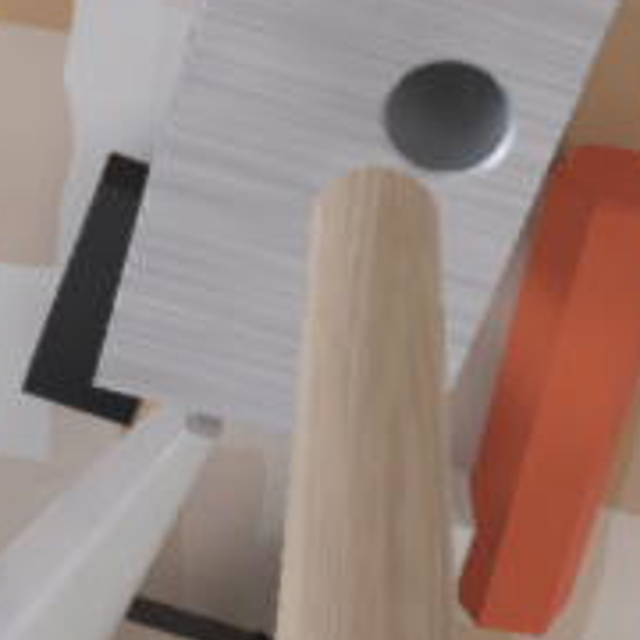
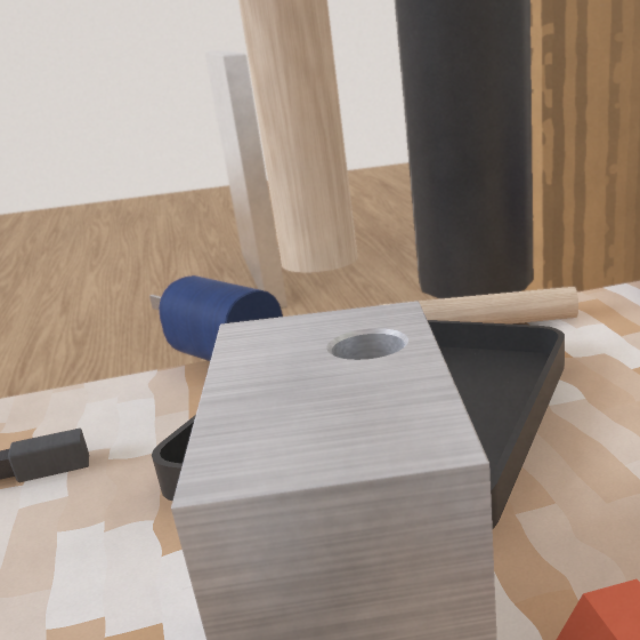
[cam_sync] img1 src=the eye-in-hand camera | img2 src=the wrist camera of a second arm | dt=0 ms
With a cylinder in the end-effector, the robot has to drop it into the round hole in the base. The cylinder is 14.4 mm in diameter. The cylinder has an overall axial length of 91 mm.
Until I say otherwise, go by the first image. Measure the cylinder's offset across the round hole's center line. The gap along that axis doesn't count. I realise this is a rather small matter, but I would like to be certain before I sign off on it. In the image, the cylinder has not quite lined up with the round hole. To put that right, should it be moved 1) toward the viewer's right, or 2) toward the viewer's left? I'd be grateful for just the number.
1
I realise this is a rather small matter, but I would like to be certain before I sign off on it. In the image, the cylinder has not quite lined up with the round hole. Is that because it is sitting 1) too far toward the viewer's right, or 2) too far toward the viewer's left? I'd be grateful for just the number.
2
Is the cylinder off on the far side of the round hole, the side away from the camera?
Yes
